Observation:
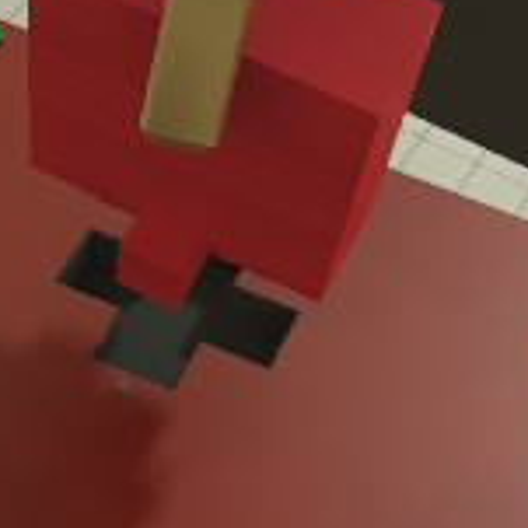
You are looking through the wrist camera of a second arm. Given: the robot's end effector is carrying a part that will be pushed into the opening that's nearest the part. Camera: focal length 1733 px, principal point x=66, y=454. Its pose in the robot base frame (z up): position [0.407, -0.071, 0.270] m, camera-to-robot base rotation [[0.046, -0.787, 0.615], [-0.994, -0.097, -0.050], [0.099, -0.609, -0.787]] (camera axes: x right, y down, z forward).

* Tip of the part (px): x=195, y=215
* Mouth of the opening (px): x=177, y=296
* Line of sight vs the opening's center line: 44°
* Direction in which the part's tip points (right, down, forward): [-0.01, 0.38, 0.93]
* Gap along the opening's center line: 15.9 mm
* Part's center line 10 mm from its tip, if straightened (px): x=208, y=158
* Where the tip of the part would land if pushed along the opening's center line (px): x=177, y=297
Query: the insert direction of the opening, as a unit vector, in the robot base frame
[0.00, 0.00, -1.00]
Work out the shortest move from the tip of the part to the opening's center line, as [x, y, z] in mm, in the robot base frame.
[0.1, 0.1, 0.0]
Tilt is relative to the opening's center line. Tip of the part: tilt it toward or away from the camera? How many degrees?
Toward, 16°
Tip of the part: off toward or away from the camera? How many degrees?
Away, 16°
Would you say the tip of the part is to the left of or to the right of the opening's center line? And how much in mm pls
Right, 0.1 mm
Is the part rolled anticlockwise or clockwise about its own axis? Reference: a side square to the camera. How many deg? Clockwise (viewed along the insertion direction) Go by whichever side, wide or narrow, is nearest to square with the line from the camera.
Clockwise, 19°
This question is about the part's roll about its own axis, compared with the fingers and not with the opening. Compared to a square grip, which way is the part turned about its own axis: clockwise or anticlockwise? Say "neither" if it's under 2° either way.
Clockwise
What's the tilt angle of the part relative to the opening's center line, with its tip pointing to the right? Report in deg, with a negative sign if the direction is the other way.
2
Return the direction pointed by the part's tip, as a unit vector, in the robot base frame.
[0.27, -0.07, -0.96]
